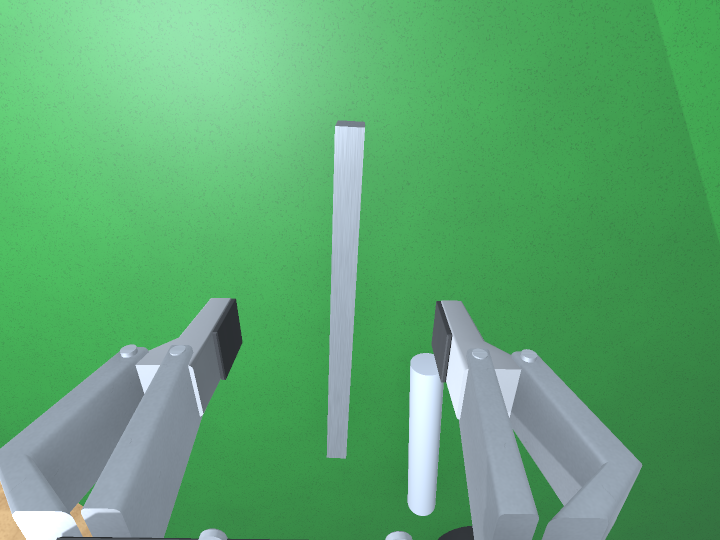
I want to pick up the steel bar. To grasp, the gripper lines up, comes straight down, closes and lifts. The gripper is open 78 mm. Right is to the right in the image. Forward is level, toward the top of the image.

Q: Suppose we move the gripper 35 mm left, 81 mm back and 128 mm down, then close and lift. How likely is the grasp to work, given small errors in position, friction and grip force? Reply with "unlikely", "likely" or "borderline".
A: borderline

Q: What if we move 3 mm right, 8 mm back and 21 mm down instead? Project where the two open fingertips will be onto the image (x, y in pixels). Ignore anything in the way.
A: (261, 309) and (432, 311)

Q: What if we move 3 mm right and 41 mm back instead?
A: (257, 396) and (431, 398)
